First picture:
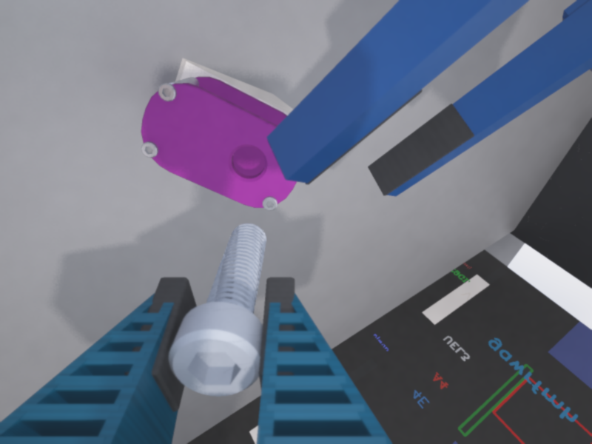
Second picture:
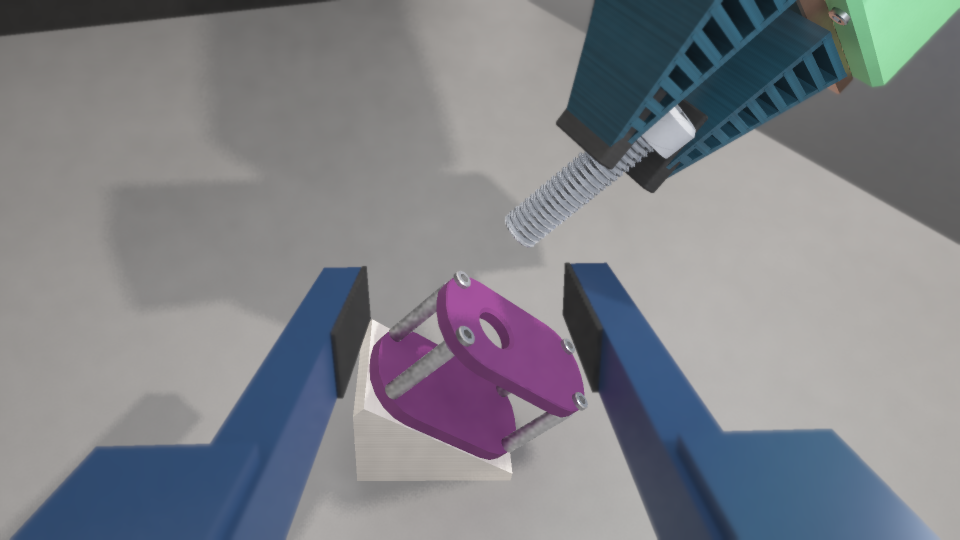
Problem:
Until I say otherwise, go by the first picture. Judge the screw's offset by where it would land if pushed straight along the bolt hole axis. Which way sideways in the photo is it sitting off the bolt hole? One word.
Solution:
right

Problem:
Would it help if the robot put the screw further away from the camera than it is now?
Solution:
No
